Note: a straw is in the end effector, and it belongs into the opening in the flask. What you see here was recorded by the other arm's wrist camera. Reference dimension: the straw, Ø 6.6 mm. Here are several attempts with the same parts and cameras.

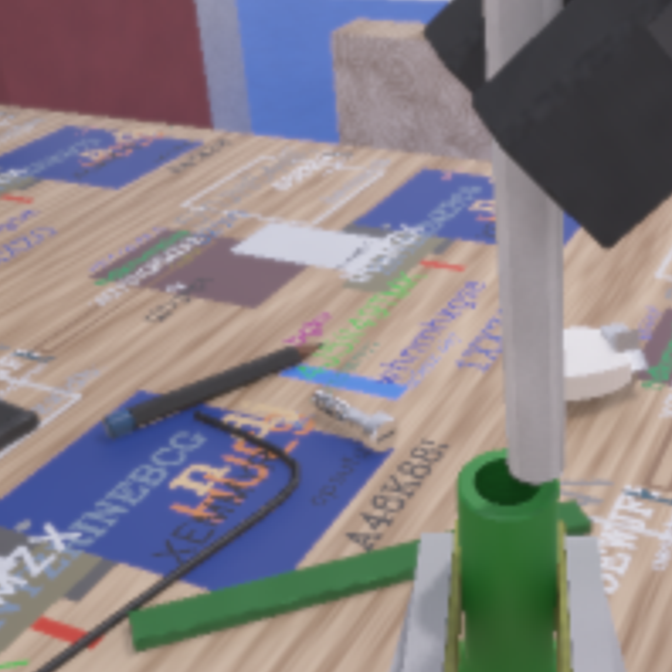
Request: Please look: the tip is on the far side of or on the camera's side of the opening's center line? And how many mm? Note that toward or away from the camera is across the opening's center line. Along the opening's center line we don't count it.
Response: far side, 0.8 mm
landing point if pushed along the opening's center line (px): [536, 476]

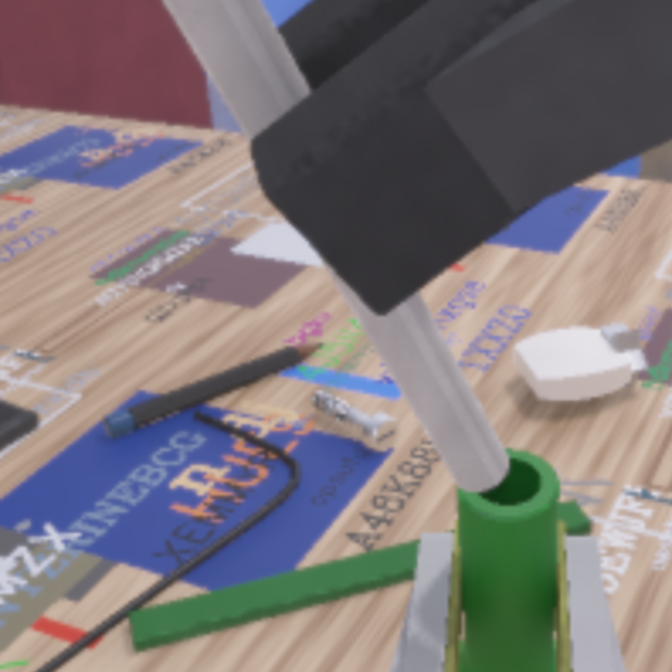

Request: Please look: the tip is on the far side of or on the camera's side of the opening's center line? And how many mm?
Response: camera's side, 2.7 mm
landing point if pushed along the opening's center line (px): [482, 498]

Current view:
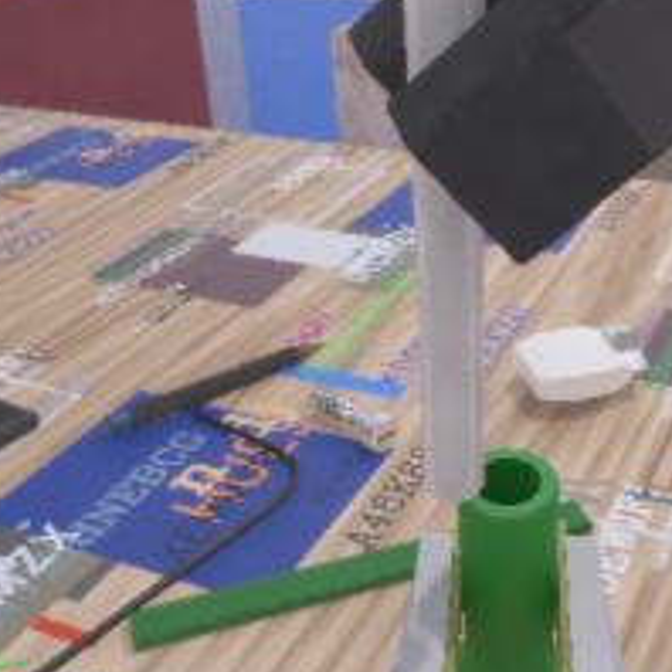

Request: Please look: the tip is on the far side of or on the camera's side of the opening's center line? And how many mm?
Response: camera's side, 3.2 mm
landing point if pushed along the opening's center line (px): [455, 501]

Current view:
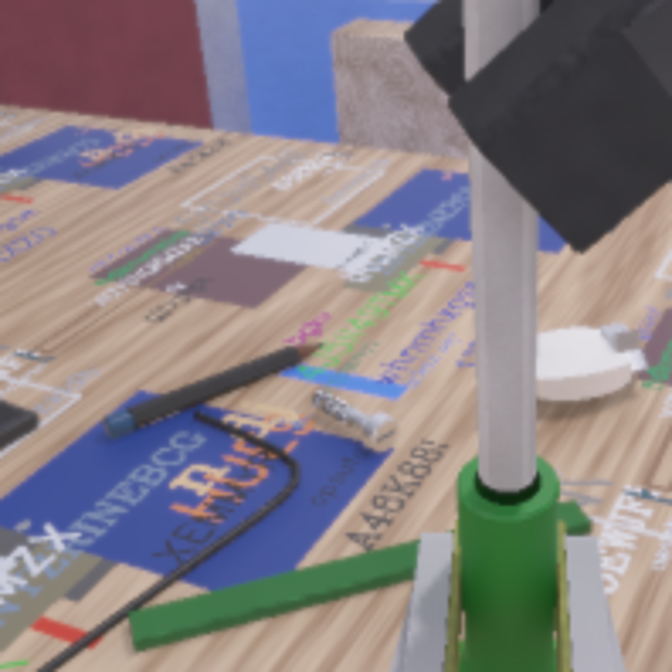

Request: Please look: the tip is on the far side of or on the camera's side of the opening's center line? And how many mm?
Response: 0.0 mm
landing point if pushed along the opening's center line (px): [507, 481]

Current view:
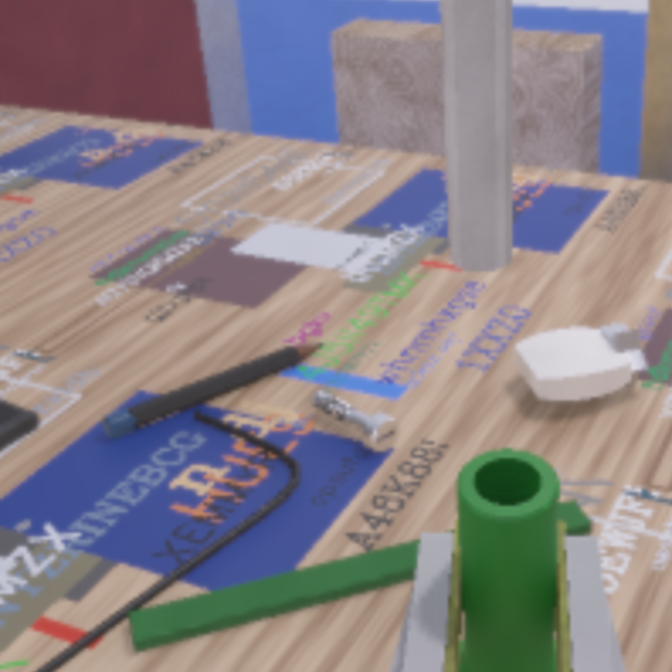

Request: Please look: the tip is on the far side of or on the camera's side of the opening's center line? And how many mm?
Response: far side, 3.8 mm
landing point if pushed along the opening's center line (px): [486, 459]

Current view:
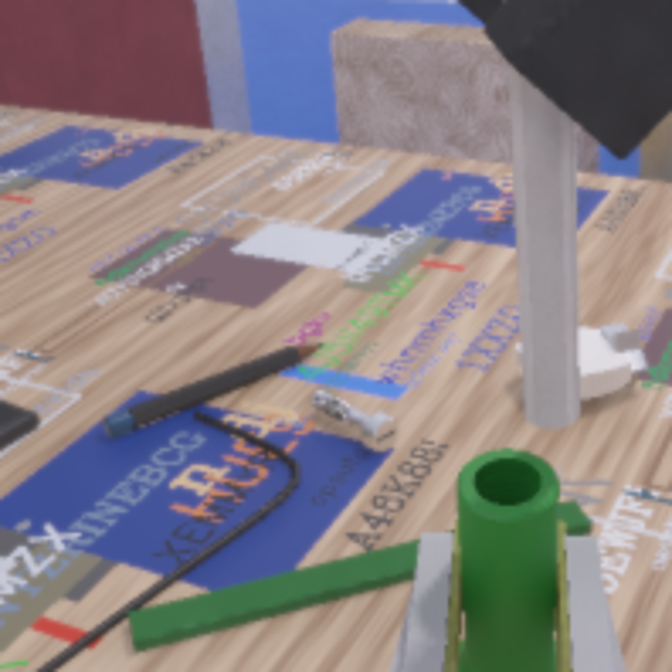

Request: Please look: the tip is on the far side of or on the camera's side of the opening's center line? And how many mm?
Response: far side, 6.6 mm
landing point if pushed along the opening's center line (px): [551, 443]

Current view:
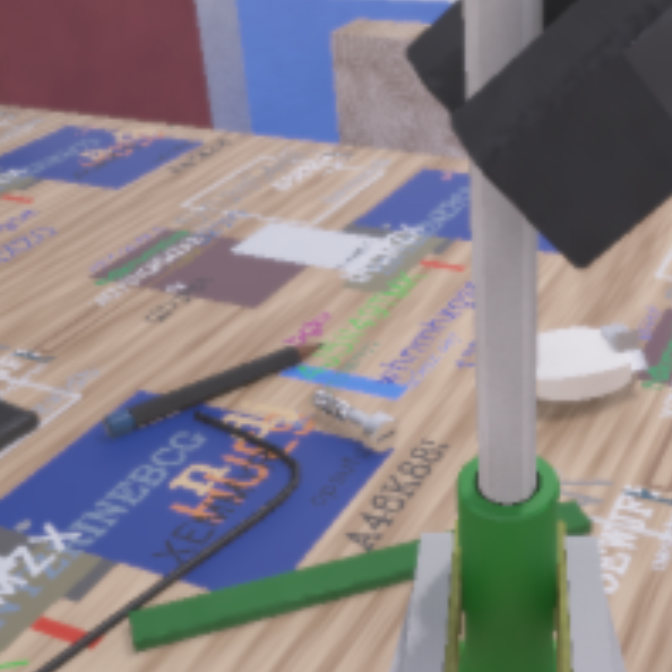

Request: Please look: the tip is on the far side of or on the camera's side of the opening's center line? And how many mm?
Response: camera's side, 0.5 mm
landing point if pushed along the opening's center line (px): [507, 484]

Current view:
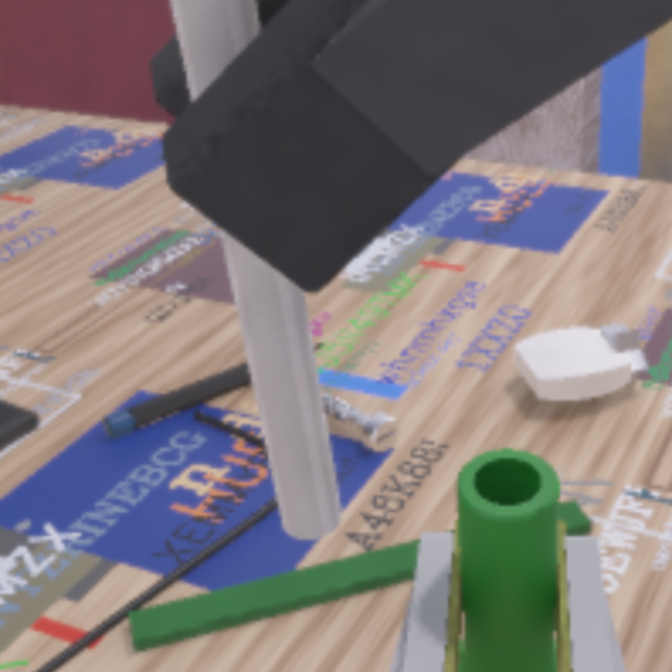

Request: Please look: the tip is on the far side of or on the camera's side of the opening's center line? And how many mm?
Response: camera's side, 6.0 mm
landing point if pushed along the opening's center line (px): [315, 535]
